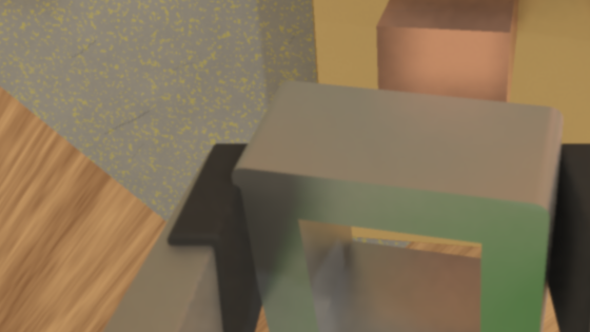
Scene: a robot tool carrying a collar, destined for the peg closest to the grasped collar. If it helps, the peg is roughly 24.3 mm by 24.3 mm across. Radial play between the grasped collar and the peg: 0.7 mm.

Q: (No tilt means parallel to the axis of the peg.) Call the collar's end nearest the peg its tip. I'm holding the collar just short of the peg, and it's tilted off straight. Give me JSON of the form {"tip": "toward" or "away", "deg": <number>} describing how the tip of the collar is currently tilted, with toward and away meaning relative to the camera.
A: {"tip": "toward", "deg": 12}
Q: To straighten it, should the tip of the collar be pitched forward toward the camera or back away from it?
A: The tip should be pitched back away from the camera.
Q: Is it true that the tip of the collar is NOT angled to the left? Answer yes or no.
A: yes
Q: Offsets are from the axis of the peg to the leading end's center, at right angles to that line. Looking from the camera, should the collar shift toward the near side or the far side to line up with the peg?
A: Near side
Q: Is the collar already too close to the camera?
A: No
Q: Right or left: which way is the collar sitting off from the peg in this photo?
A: right
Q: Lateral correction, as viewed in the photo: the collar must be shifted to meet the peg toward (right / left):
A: Left
